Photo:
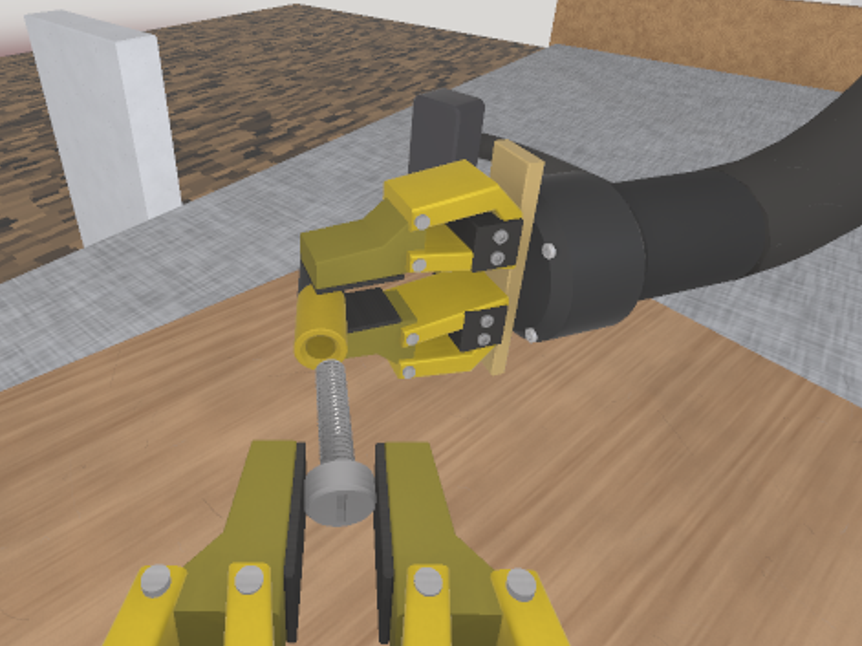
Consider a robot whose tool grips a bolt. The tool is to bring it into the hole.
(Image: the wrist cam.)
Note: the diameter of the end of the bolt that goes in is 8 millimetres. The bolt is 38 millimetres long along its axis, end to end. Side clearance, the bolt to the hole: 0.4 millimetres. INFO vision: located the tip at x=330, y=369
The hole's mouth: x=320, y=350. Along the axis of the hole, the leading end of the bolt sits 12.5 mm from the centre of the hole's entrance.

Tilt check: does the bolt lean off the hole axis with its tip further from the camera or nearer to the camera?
nearer

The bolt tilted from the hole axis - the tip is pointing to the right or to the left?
left

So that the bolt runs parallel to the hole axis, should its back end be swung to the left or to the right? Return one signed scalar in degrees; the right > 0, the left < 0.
-3

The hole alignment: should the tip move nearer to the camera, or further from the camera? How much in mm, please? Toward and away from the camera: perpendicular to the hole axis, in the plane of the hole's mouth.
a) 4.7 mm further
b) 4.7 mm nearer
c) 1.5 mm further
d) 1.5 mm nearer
a

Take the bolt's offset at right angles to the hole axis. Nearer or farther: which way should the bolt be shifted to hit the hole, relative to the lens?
Farther
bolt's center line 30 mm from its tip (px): x=338, y=474
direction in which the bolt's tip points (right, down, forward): [-0.09, -0.55, 0.83]
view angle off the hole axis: 41 degrees
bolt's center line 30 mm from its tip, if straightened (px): x=331, y=466
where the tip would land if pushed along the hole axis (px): x=329, y=337
